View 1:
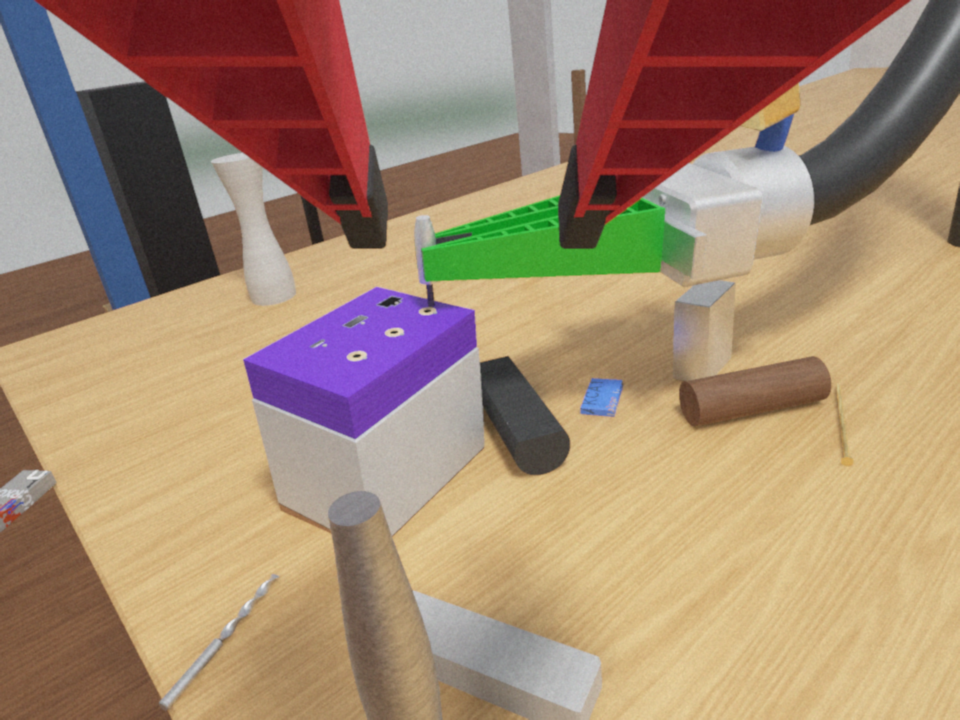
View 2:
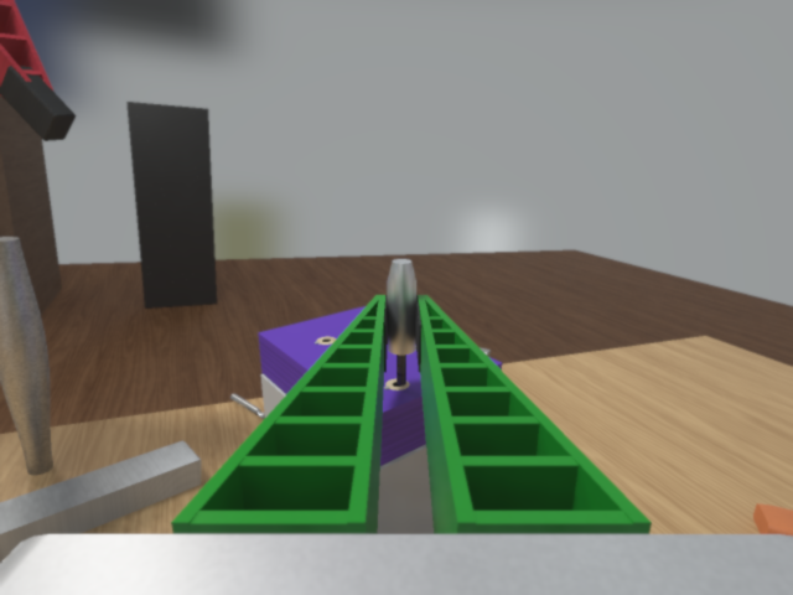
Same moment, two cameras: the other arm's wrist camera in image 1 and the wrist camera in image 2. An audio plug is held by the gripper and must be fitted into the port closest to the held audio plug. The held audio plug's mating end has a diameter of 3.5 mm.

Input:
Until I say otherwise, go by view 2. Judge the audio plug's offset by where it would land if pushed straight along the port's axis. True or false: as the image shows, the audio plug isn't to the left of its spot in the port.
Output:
True
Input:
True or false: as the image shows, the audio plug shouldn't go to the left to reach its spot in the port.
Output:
False
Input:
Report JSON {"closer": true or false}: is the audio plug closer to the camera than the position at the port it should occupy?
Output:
{"closer": true}
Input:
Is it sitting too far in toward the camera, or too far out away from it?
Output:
Too far in toward the camera
